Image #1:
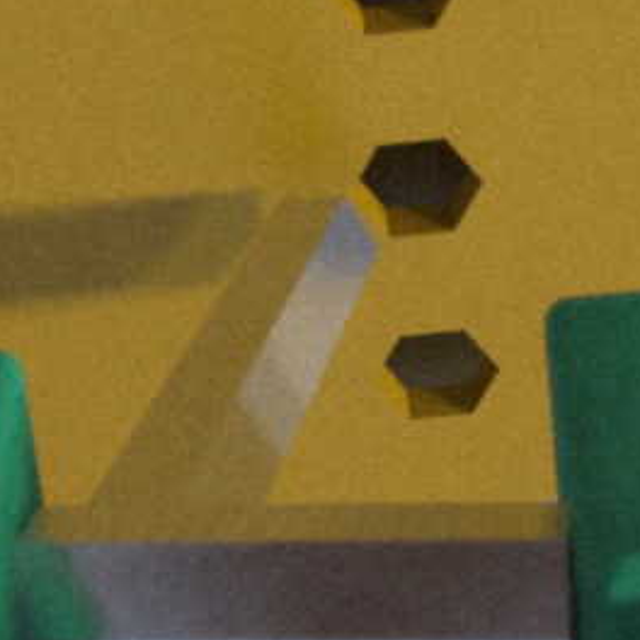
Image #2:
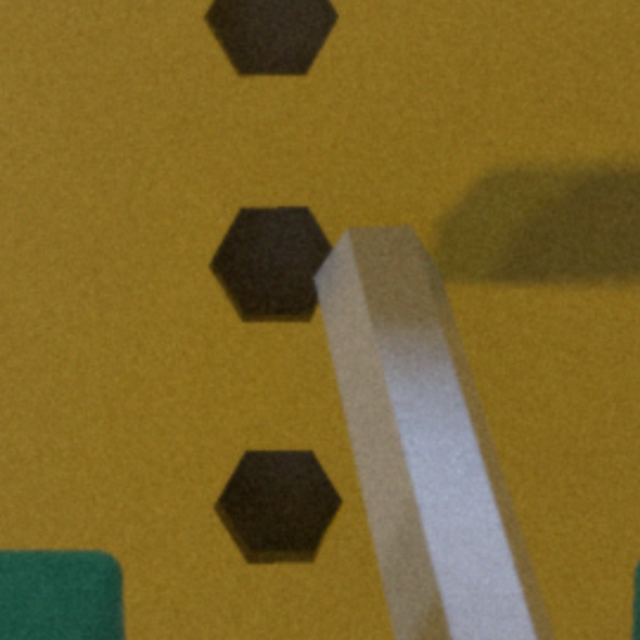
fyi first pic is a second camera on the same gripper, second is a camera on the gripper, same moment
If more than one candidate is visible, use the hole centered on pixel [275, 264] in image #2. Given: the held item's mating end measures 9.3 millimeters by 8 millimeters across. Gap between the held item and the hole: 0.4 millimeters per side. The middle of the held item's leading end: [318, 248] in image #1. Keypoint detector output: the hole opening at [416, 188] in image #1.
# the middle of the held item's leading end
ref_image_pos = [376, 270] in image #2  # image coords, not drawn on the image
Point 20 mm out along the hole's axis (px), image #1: [435, 365]
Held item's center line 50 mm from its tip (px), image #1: [178, 506]
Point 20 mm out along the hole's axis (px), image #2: [261, 305]
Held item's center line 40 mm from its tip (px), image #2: [470, 619]
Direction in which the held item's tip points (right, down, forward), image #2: [-0.14, -0.48, 0.87]
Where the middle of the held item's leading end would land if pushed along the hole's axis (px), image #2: [376, 260]
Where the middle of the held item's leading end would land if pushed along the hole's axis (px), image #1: [316, 201]
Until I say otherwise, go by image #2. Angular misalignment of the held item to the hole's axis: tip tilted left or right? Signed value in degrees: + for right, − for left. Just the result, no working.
-8
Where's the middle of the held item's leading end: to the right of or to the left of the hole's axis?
Right
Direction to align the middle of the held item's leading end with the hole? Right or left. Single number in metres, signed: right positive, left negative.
-0.0076
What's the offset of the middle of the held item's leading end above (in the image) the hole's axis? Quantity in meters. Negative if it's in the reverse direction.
0.0003
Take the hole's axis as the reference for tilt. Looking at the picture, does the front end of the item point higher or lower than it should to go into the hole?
higher
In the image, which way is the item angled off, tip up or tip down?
Tip up
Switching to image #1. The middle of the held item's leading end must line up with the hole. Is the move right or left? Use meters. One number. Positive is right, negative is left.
0.0076
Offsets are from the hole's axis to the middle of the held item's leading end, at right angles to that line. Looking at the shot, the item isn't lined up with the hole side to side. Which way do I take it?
Right
